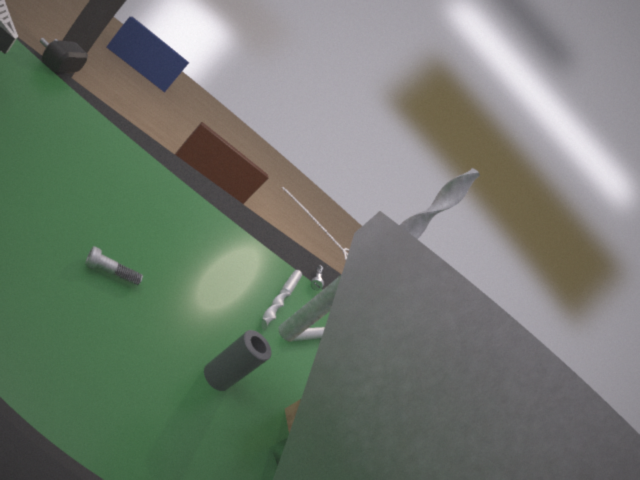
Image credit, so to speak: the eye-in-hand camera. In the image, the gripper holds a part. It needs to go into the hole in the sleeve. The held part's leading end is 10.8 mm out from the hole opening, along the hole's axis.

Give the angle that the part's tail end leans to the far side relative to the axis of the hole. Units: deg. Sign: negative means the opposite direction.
-1
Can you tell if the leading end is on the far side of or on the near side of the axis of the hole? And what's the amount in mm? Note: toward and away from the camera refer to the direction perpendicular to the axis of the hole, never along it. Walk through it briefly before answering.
Leading end at (284, 334), hole at (258, 344)
Gap along the axis ≈ 10.8 mm
Pushed straight in, it lands at (267, 347)
Its miss has a component of 4.9 px to the far side
Scale that way ≈ 1.29 px/mm
Offset = 4.9 / 1.29 = 3.8 mm
Answer: 3.8 mm to the far side
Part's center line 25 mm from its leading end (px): (328, 299)
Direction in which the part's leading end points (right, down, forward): [-0.72, 0.64, 0.27]
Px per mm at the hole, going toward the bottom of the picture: 2.4
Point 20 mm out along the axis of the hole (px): (291, 318)
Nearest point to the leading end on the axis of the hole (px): (275, 330)
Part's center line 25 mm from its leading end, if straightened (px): (328, 299)
